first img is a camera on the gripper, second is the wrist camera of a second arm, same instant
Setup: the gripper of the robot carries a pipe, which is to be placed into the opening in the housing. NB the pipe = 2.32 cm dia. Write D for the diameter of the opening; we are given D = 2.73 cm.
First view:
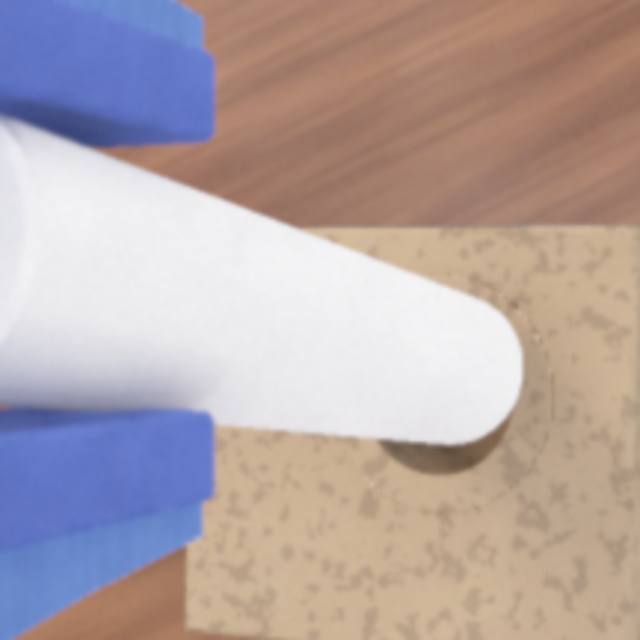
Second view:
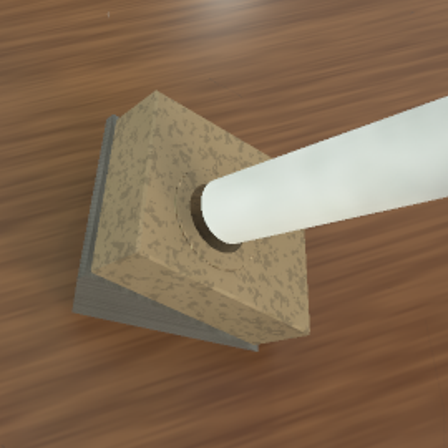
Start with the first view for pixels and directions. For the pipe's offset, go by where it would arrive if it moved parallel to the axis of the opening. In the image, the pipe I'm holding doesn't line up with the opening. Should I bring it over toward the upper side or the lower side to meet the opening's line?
lower
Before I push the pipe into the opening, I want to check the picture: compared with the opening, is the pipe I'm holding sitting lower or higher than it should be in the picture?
higher
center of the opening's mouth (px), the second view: (218, 217)
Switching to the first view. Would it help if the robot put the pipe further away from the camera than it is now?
Yes
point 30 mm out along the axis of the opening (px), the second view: (283, 189)
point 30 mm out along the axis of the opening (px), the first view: (360, 405)
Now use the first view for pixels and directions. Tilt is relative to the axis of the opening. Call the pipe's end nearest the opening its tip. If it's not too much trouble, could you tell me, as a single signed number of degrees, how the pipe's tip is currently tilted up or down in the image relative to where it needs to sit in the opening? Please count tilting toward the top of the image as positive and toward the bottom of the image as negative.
-7°
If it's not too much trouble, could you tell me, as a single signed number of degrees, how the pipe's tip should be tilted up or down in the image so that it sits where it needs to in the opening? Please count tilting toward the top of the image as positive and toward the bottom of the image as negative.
+7°
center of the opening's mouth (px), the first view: (436, 394)
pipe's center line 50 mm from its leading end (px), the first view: (301, 334)
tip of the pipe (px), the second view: (226, 210)
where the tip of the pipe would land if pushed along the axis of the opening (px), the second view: (202, 221)
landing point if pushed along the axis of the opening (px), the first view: (477, 367)
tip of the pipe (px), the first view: (451, 369)
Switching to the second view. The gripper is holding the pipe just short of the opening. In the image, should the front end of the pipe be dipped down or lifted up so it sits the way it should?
down
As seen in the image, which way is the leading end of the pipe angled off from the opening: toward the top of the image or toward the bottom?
top
